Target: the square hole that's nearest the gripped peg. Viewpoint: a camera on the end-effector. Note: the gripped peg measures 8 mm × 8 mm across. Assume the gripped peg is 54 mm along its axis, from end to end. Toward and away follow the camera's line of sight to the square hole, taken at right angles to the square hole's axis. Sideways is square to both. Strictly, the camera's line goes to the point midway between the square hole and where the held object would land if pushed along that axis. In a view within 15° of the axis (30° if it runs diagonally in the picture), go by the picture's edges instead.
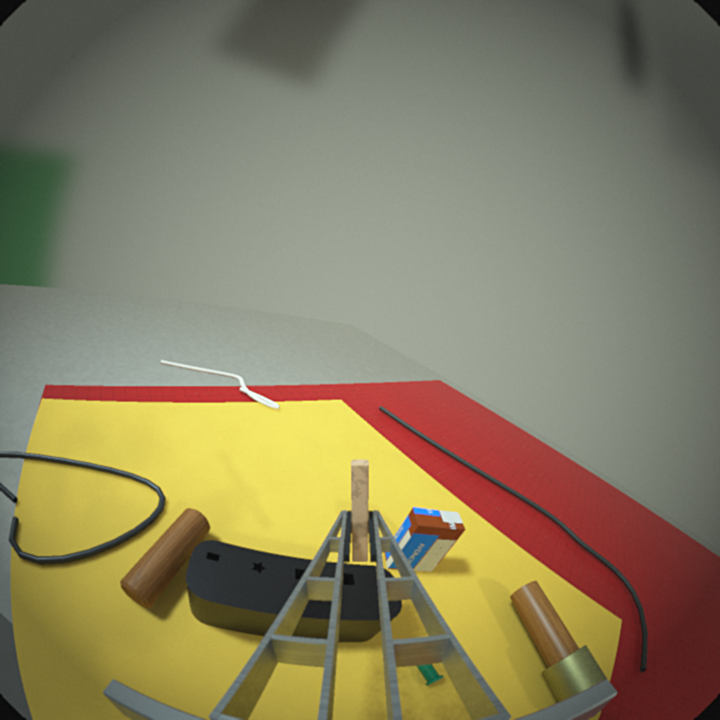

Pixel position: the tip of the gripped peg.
(359, 557)
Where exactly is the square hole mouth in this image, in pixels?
(347, 579)
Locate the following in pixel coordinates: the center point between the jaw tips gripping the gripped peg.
(360, 514)
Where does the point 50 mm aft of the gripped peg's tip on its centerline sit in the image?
(359, 470)
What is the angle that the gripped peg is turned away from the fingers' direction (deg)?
90°
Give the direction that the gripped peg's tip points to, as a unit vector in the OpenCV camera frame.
[0.00, 1.00, 0.00]
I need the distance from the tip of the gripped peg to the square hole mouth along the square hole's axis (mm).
21.3 mm
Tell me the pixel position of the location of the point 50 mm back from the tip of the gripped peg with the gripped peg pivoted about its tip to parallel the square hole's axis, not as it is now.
(399, 491)
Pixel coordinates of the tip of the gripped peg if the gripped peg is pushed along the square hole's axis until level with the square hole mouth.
(347, 577)
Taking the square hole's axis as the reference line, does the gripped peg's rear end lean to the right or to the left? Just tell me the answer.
Left
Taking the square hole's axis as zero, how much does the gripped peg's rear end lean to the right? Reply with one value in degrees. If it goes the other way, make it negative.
-24
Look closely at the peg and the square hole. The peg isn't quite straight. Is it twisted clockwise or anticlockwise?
clockwise
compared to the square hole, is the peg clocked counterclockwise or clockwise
clockwise
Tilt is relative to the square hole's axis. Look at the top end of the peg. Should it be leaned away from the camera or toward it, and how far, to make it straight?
Toward the camera, 8 degrees
